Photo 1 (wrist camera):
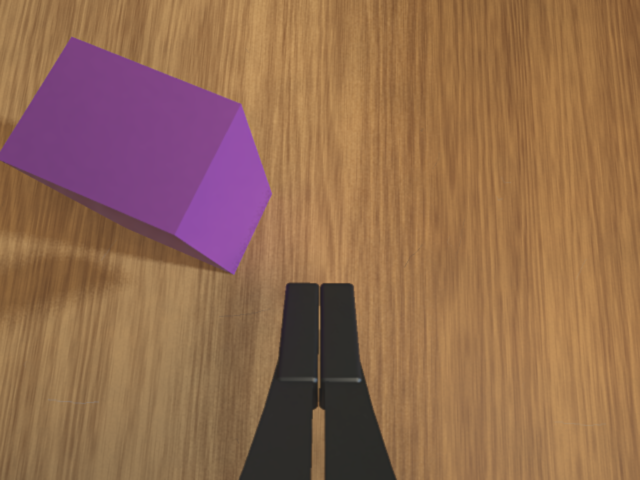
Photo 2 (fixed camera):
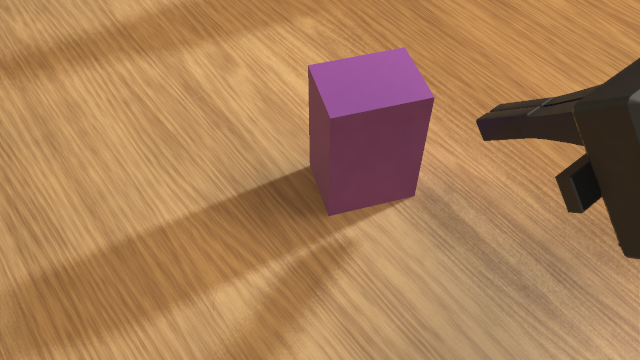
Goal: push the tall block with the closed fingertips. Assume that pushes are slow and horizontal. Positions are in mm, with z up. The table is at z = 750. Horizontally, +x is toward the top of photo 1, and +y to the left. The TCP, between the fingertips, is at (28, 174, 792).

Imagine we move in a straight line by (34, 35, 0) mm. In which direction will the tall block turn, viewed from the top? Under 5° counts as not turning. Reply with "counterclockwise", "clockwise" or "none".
counterclockwise

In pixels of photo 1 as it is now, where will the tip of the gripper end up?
(202, 179)

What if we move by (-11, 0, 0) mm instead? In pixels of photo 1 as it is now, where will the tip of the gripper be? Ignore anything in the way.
(319, 337)
